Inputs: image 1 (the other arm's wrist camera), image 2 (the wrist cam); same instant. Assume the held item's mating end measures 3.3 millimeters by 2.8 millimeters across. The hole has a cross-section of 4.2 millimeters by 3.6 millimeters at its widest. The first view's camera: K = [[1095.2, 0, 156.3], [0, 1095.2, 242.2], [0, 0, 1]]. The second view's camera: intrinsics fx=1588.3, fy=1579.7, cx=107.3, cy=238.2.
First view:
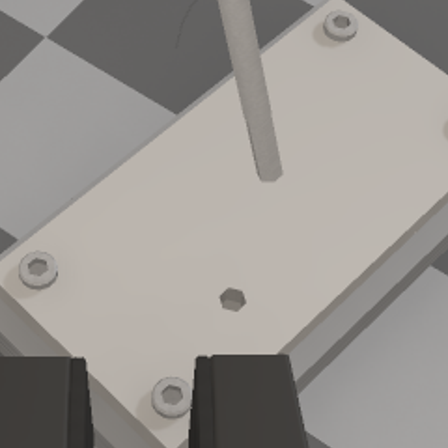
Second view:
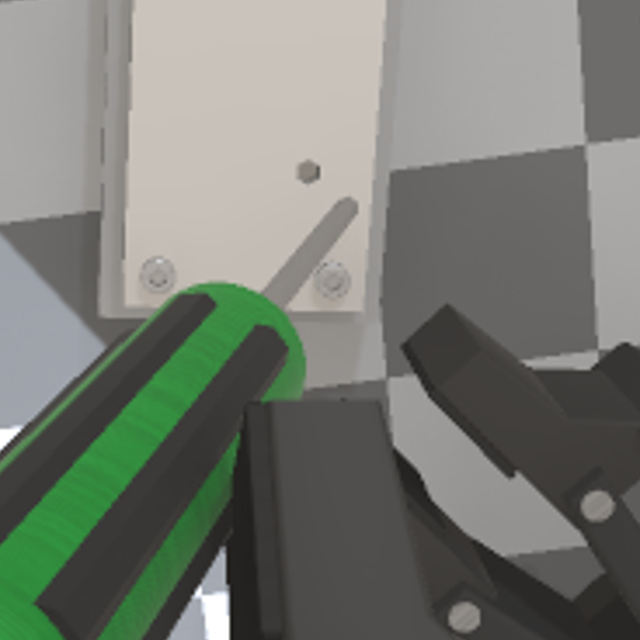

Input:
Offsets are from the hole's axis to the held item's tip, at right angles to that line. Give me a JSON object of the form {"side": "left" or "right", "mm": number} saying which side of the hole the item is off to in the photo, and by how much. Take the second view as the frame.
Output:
{"side": "right", "mm": 1.0}
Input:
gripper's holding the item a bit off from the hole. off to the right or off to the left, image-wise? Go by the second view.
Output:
to the right
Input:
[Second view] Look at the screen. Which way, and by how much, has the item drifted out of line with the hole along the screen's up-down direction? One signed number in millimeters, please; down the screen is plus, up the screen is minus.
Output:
-2.0 mm
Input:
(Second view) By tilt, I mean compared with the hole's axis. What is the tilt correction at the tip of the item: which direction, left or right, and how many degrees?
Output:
Left, 19°
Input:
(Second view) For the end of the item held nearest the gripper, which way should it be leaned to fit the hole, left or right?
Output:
right
